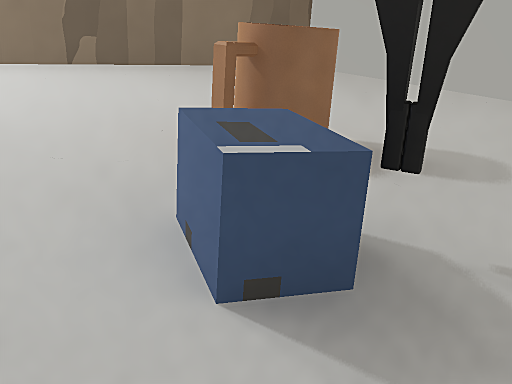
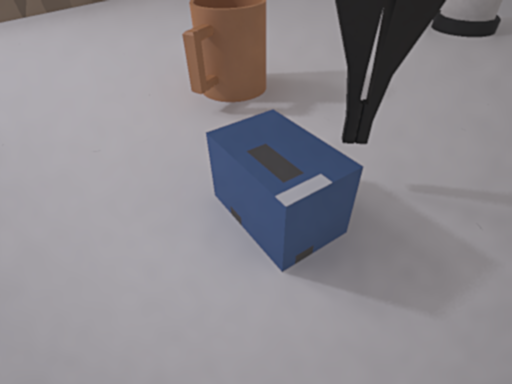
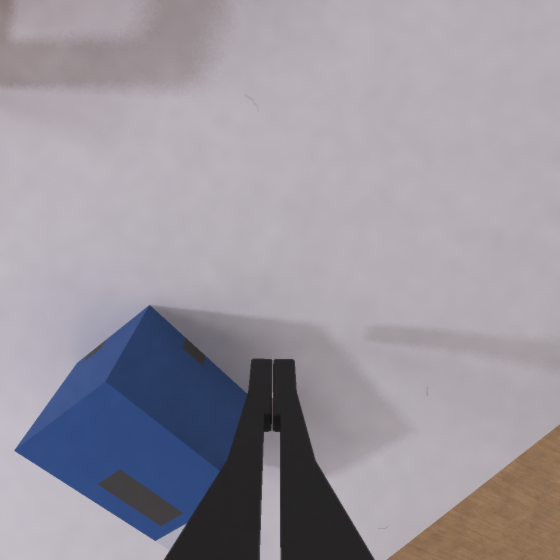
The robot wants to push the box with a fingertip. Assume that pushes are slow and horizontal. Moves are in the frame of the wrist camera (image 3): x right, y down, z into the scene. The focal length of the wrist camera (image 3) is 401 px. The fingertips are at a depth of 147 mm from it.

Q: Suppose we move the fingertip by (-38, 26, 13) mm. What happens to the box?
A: It slides along with almost no turn.

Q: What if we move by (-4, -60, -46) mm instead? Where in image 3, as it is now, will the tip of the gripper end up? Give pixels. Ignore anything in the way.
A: (254, 166)

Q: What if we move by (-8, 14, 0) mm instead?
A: (251, 405)

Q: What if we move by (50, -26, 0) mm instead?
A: (409, 296)
